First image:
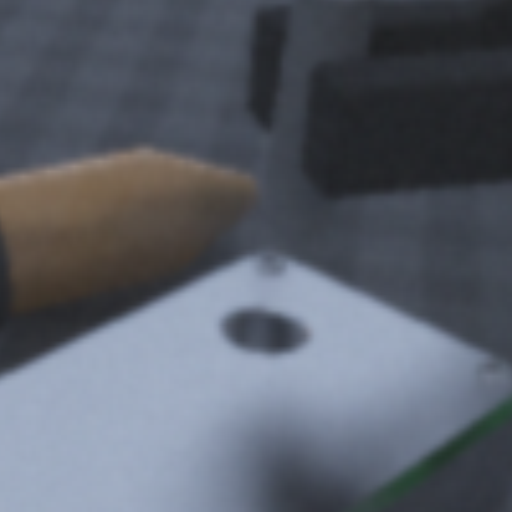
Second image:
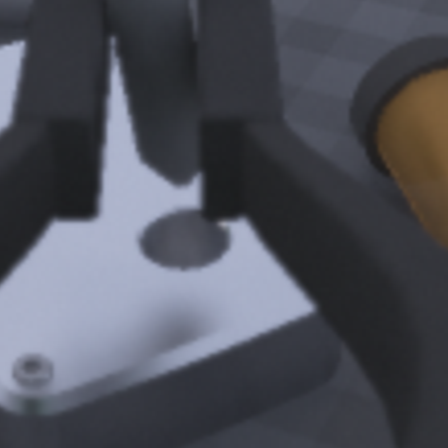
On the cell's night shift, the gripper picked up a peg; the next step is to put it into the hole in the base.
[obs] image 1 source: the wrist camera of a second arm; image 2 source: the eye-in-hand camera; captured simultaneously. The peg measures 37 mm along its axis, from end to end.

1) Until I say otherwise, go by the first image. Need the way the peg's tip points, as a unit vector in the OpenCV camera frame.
[-0.11, 0.78, 0.61]
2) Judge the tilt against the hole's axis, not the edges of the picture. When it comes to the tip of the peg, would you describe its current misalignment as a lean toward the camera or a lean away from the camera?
Away
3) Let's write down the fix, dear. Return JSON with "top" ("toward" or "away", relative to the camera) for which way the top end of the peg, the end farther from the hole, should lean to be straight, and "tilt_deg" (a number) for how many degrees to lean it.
{"top": "away", "tilt_deg": 7}
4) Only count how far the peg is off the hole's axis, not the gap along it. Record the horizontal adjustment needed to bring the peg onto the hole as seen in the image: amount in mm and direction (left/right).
2 mm left
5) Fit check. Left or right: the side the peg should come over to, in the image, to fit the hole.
Left
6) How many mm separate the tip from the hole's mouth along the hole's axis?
12 mm
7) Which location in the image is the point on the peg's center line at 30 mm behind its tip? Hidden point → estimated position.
(327, 37)
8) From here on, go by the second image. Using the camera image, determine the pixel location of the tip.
(182, 181)
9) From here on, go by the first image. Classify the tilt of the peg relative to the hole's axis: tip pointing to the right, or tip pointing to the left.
left
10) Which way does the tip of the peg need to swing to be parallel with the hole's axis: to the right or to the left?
right
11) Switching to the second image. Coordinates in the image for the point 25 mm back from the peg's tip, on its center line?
(149, 13)
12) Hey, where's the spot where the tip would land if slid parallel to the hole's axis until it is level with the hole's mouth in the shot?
(183, 249)
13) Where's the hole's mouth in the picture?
(184, 238)
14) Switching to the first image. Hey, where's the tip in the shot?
(290, 249)
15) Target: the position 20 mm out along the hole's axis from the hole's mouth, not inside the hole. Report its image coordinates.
(279, 191)
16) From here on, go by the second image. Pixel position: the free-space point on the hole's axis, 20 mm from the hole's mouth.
(182, 117)
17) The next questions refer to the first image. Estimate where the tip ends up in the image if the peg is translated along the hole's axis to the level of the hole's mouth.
(281, 328)
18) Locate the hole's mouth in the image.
(265, 329)
